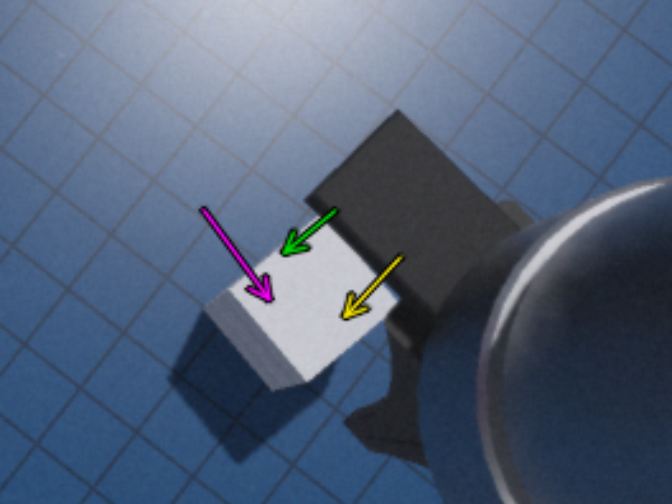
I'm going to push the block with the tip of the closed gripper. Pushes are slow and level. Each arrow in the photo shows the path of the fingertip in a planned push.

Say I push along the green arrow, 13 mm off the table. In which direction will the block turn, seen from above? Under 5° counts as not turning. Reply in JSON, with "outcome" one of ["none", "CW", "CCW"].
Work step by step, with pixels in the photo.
The push goes from [335, 210] to [284, 252].
In the photo, it goes mostly left.
The center of mass is at [295, 306]. Projected to the push's height, it's at [286, 310].
The push's line passes above the center of mass.
Pushing left, above the center of mass, turns it counterclockwise.
Answer: {"outcome": "CCW"}
